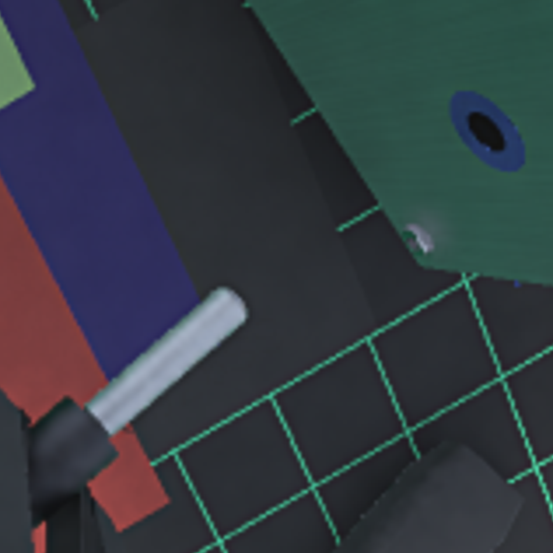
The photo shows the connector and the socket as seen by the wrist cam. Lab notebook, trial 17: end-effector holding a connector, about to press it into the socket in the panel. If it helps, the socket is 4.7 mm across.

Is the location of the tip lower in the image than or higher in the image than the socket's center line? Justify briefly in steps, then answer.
Tip at (236, 300), socket at (486, 131)
Gap along the axis ≈ 27.7 mm
Pushed straight in, it lands at (467, 102)
Its miss has a component of 34.8 px up in the image
Scale that way ≈ 10.73 px/mm
Offset = 34.8 / 10.73 = 3.2 mm
Answer: higher
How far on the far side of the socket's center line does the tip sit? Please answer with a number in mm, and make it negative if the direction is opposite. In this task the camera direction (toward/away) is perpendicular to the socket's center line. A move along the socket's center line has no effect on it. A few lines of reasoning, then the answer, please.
Tip at (236, 300), socket at (486, 131)
Gap along the axis ≈ 27.7 mm
Pushed straight in, it lands at (467, 102)
Its miss has a component of 5.2 px closer to the camera
Scale that way ≈ 5.36 px/mm
Offset = 5.2 / 5.36 = 1.0 mm
Answer: -1.0
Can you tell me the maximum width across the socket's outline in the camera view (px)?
50 px
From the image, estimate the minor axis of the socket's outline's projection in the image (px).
25 px
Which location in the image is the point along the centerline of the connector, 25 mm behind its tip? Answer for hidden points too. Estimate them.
(37, 474)
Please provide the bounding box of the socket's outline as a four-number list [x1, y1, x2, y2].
[467, 111, 506, 152]
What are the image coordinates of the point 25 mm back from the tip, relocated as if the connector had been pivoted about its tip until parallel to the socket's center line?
(35, 471)
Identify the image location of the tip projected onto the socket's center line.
(256, 327)
